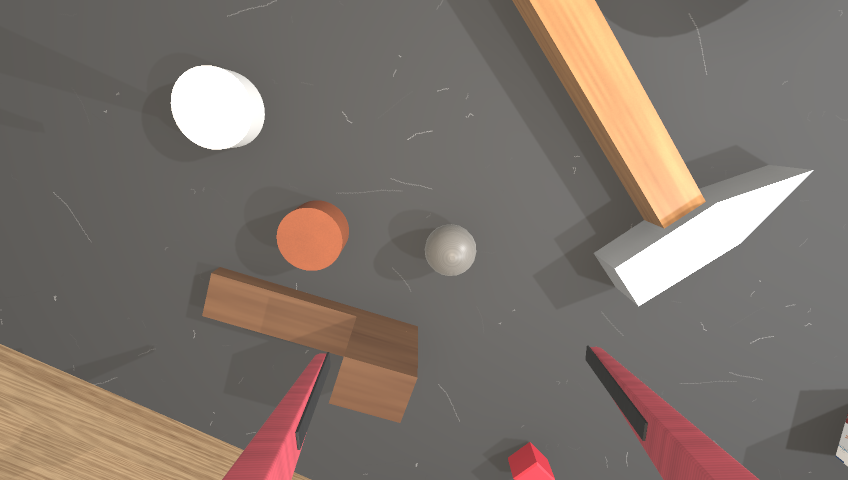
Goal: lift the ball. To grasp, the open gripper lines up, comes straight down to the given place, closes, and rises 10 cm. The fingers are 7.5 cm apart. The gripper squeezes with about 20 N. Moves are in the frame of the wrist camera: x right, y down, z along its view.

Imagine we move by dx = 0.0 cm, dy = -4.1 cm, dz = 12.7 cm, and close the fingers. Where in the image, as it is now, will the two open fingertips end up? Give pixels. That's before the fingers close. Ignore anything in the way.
[377, 229] and [502, 226]

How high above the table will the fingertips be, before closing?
1.9 cm

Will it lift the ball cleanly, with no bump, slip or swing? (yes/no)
no

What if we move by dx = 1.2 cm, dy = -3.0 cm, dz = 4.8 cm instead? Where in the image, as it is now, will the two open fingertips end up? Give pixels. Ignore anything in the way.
[387, 251] and [570, 247]

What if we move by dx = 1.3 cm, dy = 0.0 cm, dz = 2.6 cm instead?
[382, 338] and [593, 332]
